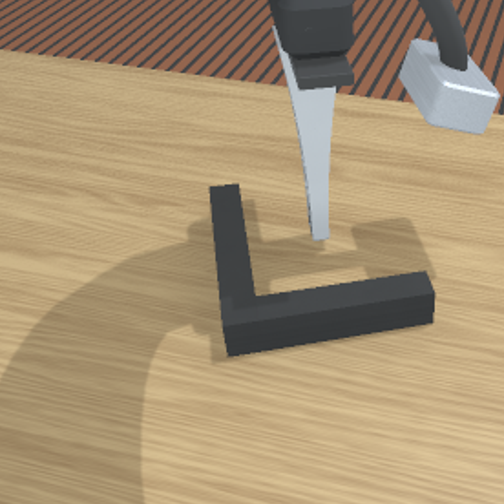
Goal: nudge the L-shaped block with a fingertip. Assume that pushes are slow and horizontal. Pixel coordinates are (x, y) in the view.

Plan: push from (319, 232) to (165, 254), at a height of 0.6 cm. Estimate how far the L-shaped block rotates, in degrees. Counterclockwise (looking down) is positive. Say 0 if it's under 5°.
33
